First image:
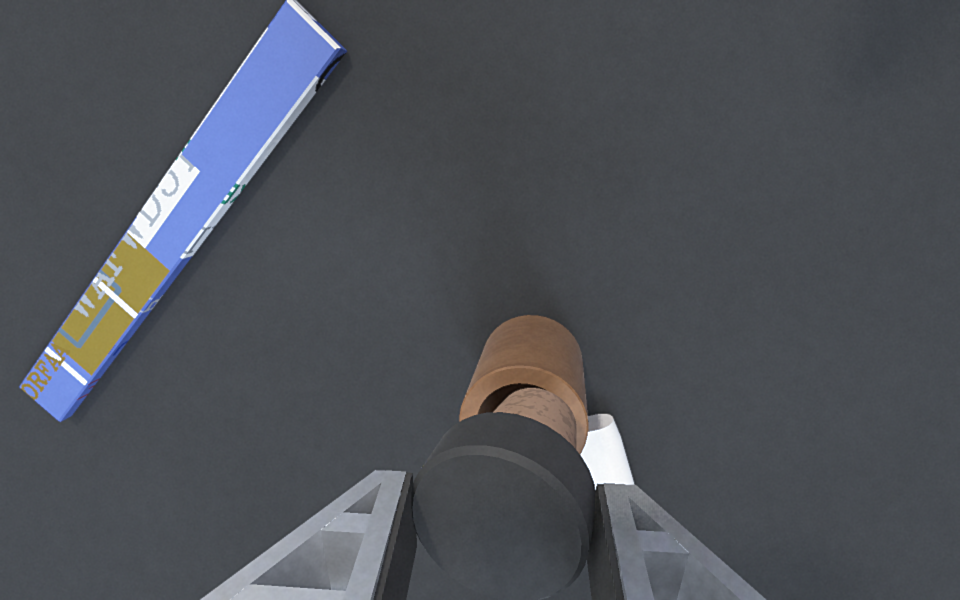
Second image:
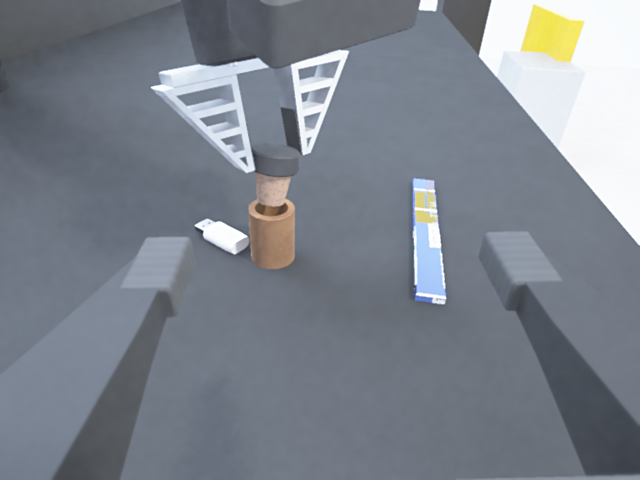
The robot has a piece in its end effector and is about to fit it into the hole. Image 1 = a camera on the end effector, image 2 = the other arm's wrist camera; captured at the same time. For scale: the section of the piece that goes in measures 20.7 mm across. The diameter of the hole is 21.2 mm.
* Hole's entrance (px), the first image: (522, 426)
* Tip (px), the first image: (536, 423)
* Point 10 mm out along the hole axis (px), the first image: (519, 450)
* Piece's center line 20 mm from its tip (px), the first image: (512, 483)
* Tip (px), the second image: (270, 200)
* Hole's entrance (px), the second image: (271, 207)
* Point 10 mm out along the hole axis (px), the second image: (271, 193)
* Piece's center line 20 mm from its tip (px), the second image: (273, 169)
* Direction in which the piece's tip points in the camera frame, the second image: [-0.14, 0.88, 0.45]
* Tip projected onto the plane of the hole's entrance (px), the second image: (271, 212)
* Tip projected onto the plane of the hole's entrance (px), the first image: (538, 404)
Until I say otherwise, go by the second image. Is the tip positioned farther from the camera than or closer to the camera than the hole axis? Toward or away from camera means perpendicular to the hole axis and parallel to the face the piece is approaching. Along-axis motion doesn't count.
Closer
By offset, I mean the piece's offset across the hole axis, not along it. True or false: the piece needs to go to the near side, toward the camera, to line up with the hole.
False
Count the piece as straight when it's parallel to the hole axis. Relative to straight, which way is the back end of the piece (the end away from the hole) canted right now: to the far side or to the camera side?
Far side
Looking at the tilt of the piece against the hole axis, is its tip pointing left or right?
Left
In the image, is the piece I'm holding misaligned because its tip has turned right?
No
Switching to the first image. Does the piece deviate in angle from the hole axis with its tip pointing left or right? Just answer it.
Right
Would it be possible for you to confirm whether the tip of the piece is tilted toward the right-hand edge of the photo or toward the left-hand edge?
It is tilted toward the right-hand edge.
